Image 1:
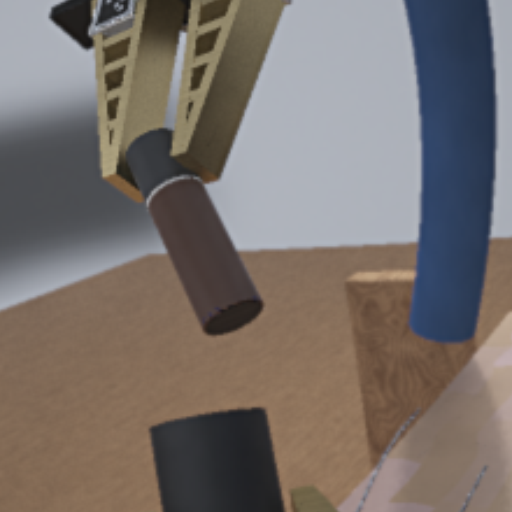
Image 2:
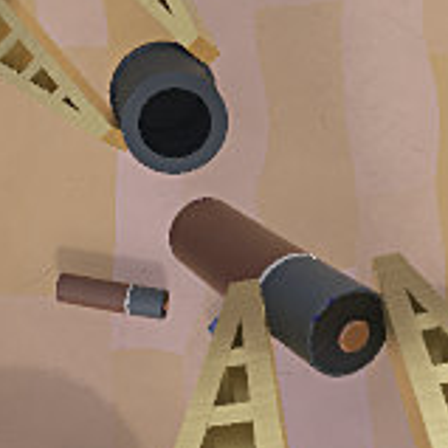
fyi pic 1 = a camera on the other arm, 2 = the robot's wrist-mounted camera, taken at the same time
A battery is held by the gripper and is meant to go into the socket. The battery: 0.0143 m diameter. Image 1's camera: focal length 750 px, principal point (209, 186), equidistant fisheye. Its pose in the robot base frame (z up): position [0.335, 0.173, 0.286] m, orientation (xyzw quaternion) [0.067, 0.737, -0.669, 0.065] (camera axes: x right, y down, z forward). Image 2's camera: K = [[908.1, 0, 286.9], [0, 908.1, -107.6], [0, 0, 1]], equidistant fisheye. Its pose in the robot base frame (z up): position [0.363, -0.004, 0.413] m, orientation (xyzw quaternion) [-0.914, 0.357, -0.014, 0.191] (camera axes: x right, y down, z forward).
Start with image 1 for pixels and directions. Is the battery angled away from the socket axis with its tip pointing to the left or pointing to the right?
Right

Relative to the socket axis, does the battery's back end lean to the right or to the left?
Left

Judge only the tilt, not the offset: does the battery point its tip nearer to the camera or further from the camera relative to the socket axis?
Nearer

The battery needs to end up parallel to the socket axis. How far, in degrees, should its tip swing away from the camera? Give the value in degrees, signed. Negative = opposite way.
10

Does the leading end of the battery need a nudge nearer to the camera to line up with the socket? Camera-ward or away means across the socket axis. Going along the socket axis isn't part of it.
Yes

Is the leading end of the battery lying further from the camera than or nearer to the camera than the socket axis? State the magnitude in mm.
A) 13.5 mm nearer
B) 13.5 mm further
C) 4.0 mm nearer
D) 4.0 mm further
B

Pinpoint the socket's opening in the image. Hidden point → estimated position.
(207, 420)

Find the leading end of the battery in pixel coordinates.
(234, 319)

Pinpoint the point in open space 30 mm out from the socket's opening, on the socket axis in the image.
(182, 271)

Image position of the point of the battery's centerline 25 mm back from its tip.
(190, 227)

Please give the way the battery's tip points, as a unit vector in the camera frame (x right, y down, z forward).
[0.39, 0.76, -0.53]

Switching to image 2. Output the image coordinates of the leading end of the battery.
(203, 232)

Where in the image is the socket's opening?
(175, 123)

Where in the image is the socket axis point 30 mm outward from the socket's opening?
(193, 168)

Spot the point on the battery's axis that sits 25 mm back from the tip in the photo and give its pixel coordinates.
(266, 277)

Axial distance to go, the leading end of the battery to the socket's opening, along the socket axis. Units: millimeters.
21.7 mm

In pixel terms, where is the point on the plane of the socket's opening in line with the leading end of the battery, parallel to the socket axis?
(188, 194)

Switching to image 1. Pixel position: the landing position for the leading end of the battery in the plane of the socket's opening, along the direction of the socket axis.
(252, 419)
